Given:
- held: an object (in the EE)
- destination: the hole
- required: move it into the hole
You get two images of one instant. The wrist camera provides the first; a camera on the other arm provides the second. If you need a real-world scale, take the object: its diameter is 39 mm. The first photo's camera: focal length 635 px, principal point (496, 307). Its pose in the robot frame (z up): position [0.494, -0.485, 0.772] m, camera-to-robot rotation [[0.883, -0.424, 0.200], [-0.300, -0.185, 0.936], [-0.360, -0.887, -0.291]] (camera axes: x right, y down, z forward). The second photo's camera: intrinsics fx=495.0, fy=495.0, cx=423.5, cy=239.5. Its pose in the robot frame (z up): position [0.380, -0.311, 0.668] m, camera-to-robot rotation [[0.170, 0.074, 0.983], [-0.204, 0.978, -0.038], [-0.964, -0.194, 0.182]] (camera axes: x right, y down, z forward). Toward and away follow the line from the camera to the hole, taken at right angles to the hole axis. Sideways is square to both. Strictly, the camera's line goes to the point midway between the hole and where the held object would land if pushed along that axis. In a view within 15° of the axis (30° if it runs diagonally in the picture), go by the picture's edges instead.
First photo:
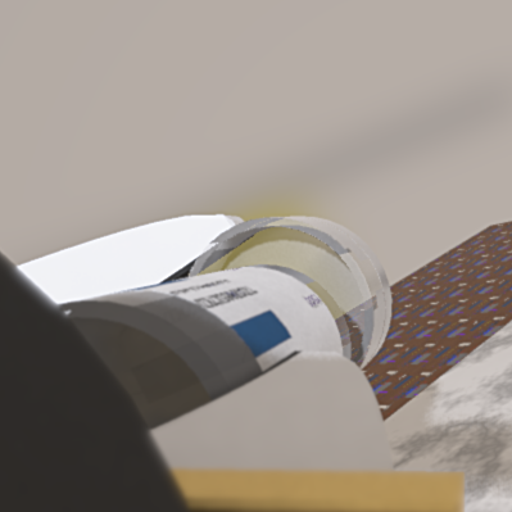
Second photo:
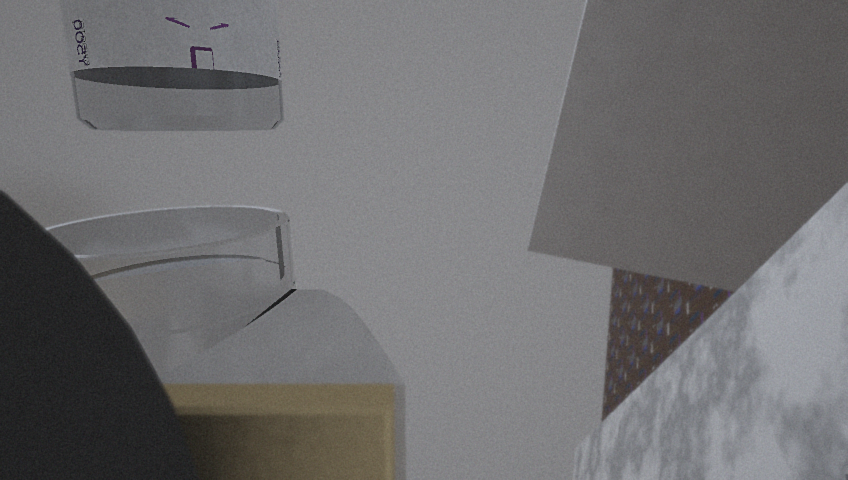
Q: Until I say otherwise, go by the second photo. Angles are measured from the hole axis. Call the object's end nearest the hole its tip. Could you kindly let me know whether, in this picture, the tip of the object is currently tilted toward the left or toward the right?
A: The tip is tilted toward the left.
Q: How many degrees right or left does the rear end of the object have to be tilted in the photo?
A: 2° left.
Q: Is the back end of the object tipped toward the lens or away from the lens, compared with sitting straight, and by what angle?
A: Away from the lens, 2°
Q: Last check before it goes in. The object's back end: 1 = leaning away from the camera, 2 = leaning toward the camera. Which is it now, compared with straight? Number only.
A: 1
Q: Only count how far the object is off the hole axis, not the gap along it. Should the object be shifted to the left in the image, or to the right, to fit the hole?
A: It should be shifted to the left.
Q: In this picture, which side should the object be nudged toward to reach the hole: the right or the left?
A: It should be nudged toward the left.
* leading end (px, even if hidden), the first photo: (272, 344)
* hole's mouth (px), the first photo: (277, 315)
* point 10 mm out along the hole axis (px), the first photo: (262, 321)
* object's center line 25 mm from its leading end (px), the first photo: (227, 369)
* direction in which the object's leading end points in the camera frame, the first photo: [0.01, -0.14, 0.99]
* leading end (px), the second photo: (189, 129)
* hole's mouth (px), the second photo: (164, 225)
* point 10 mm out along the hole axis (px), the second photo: (157, 178)
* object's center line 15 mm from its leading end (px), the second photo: (181, 54)
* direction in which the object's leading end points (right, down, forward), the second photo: [0.01, 0.98, 0.20]
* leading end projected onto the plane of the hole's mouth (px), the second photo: (201, 221)
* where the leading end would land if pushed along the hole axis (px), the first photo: (301, 329)
